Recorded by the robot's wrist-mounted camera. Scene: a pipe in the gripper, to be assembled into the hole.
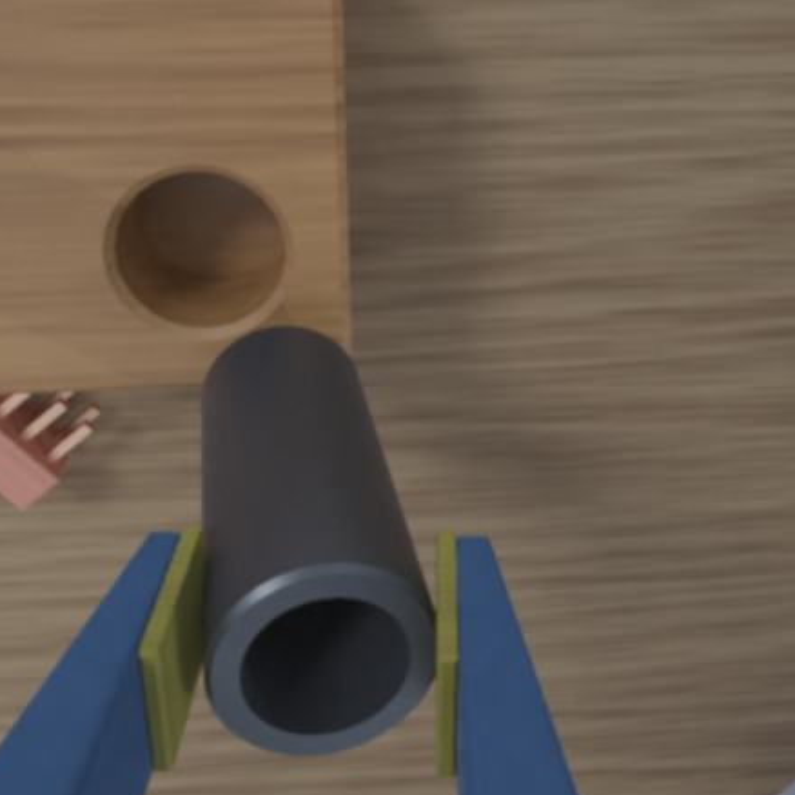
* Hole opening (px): [199, 255]
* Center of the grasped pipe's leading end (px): [282, 397]
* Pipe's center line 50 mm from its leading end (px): [311, 577]
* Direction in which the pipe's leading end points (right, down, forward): [-0.20, -0.34, 0.92]
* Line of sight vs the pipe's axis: 29°
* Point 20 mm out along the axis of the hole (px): [184, 301]
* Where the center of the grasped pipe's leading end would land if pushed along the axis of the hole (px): [284, 373]
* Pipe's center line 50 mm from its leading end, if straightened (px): [265, 584]
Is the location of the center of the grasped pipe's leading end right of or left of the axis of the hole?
Right
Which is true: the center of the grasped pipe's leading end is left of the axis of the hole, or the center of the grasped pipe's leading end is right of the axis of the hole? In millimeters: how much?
Right, 19.4 mm
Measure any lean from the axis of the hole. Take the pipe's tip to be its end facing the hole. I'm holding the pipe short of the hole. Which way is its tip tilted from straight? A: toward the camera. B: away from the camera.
B
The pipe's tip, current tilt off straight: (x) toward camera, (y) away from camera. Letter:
y
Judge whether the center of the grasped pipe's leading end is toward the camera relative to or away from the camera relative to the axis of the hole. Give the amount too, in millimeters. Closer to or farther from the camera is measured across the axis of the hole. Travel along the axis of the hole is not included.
Away, 20.8 mm
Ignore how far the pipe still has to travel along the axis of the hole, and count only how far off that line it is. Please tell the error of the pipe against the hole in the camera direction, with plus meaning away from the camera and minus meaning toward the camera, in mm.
+20.8 mm
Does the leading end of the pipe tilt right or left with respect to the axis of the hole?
Left
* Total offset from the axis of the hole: 28.4 mm
